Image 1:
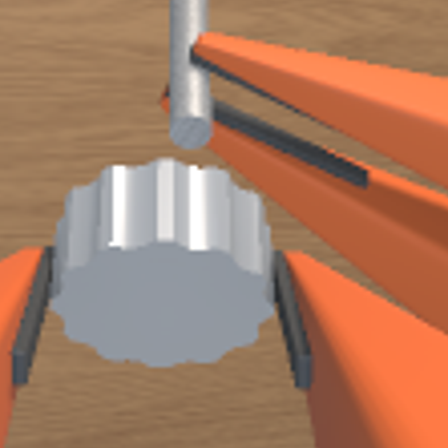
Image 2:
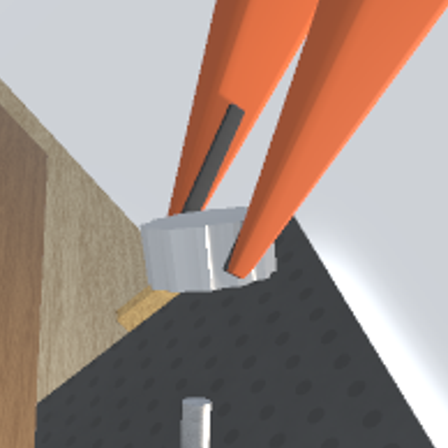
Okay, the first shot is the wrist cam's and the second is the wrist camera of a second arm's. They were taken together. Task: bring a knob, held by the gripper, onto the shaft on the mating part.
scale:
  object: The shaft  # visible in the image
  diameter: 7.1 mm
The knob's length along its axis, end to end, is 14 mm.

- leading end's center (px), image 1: (163, 229)
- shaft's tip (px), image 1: (190, 132)
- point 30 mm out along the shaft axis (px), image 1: (192, 256)
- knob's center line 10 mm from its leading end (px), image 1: (162, 284)
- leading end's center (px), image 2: (211, 276)
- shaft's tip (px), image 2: (196, 401)
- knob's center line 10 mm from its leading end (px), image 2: (207, 235)
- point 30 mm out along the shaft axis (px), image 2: (200, 278)
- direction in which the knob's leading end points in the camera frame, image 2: [0.12, 0.93, 0.36]
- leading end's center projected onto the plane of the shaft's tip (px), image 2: (207, 394)
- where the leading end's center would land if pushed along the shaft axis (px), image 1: (164, 106)
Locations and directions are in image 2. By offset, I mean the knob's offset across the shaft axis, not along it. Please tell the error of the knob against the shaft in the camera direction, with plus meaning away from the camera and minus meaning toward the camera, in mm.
+6.3 mm
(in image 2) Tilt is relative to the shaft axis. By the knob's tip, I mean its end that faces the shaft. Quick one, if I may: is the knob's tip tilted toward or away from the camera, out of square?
Away
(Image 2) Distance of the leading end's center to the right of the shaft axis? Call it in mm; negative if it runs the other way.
2.6
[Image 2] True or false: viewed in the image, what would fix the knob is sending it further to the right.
False
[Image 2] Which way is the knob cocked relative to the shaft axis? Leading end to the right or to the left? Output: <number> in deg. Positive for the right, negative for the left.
9
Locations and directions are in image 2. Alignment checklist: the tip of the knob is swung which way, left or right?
right
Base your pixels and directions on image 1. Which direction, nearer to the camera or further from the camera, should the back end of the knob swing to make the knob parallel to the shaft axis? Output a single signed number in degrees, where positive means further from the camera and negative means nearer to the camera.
-10
